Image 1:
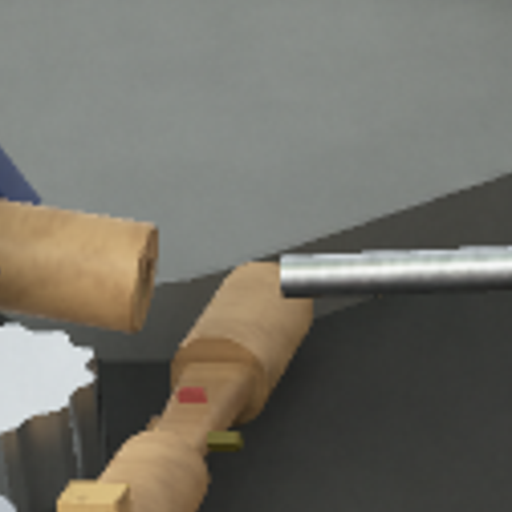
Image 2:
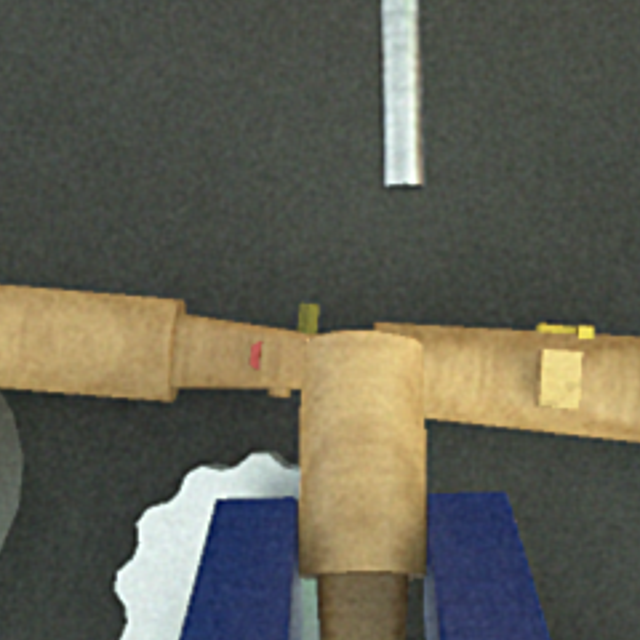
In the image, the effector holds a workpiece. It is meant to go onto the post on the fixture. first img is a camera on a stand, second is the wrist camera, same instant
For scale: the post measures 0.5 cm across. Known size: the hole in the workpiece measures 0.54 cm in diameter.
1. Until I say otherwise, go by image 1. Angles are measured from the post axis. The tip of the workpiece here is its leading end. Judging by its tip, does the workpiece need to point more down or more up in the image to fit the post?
up

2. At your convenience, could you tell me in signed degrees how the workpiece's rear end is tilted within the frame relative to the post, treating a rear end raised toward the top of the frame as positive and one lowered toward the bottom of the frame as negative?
+11°

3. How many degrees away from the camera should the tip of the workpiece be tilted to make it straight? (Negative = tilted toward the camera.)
-4°

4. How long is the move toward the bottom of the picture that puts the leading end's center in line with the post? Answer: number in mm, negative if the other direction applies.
0

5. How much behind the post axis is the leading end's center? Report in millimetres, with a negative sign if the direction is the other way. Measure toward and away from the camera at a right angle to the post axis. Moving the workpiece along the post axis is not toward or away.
5

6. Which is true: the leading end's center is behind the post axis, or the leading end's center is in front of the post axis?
Behind
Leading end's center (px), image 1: [146, 278]
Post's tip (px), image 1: [283, 277]
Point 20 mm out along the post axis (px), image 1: [117, 284]
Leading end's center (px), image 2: [362, 346]
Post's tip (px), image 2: [404, 187]
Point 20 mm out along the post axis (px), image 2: [407, 366]
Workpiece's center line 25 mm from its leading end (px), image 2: [362, 577]
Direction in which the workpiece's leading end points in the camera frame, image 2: [-0.01, -0.94, 0.34]
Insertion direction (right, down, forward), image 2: [-0.02, -0.99, 0.13]
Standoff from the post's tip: 18 mm
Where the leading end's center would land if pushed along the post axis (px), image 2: [360, 191]
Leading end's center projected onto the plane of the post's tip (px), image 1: [291, 273]

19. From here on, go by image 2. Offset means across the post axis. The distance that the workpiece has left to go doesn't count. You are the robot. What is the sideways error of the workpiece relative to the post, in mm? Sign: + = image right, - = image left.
-5 mm

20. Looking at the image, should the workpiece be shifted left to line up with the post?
No
